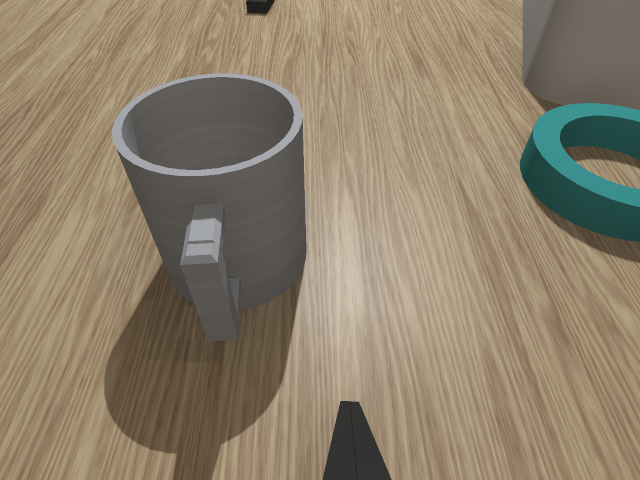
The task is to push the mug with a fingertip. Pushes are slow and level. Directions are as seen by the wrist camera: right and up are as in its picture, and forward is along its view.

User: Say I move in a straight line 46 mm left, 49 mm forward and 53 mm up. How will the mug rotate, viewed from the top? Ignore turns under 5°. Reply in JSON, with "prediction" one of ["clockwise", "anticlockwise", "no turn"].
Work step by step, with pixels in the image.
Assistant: The push goes from (349, 412) to (250, 267).
In the image, it goes mostly up.
The center of mass is at (226, 213). Projected to the push's height, it's at (235, 251).
The push's line passes through the center of mass.
Pushing up, through the center of mass, slides it with almost no turn.
Answer: {"prediction": "no turn"}
